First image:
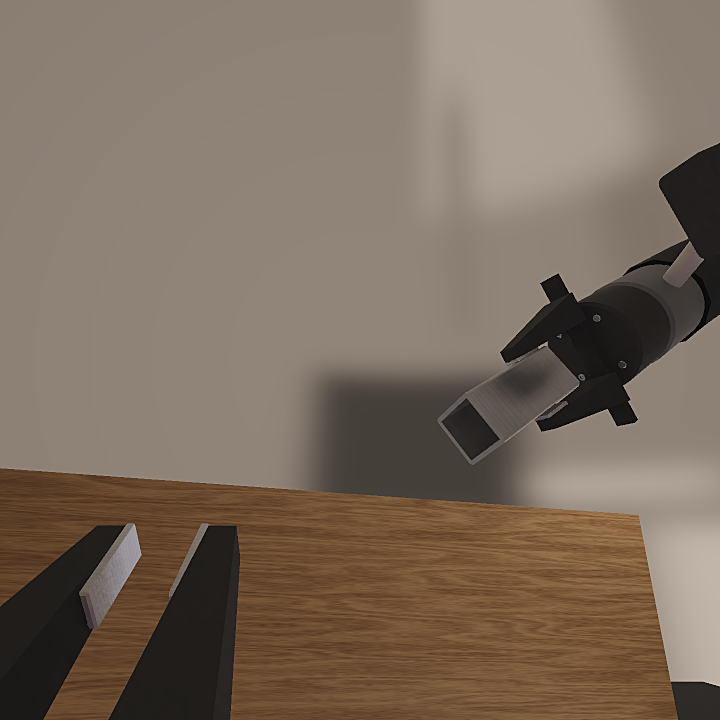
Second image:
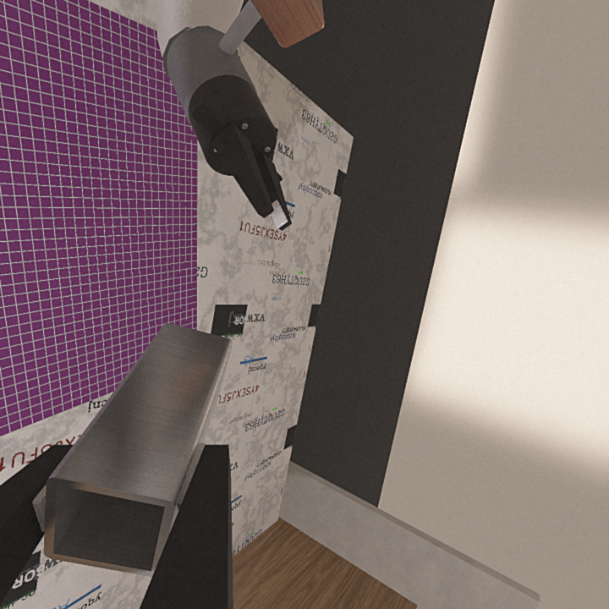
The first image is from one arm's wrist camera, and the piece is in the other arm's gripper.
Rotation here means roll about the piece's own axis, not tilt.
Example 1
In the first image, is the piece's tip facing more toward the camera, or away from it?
toward
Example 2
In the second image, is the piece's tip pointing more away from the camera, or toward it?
away
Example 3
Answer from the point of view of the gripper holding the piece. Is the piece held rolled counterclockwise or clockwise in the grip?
clockwise
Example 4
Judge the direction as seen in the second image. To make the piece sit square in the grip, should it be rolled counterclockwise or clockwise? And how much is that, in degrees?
counterclockwise, 16 deg
